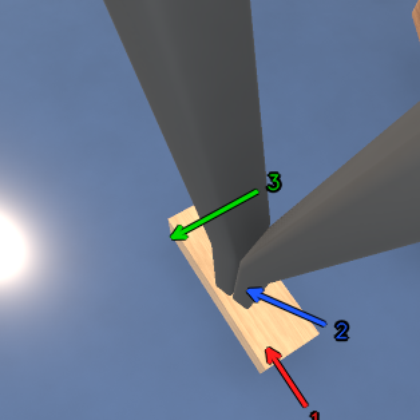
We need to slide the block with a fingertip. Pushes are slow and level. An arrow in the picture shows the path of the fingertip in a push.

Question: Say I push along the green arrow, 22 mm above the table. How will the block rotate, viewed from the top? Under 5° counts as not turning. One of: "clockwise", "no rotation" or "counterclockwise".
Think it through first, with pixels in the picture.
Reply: The push goes from (256, 191) to (173, 237).
In the picture, it goes mostly left.
The center of mass is at (237, 279). Projected to the push's height, it's at (238, 275).
The push's line passes above the center of mass.
Pushing left, above the center of mass, turns it counterclockwise.
Answer: counterclockwise
